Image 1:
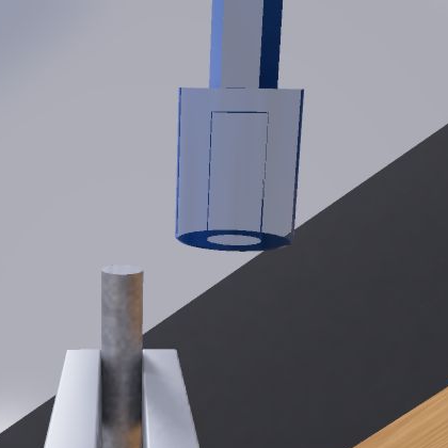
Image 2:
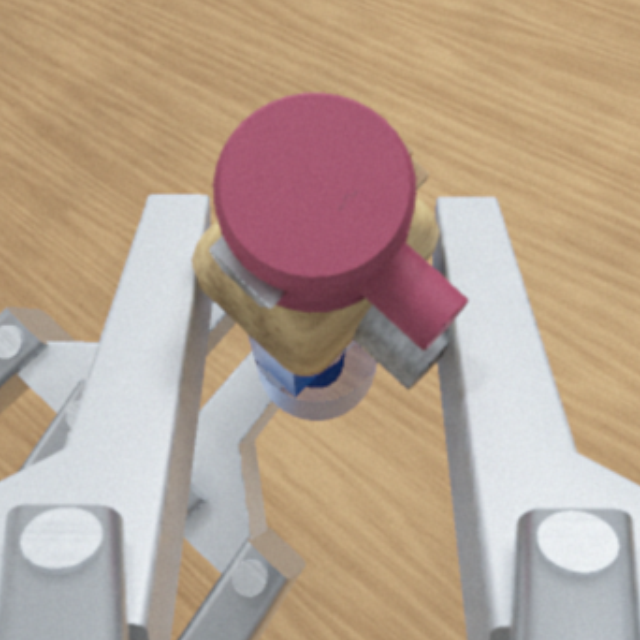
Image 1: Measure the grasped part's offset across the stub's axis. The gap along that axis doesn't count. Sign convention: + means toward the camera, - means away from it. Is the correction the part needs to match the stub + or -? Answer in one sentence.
The correction is -.
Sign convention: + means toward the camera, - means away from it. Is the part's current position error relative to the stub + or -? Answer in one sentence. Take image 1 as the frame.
The error is +.
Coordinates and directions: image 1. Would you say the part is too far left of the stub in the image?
No
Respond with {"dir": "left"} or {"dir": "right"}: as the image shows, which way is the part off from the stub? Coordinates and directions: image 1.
{"dir": "right"}
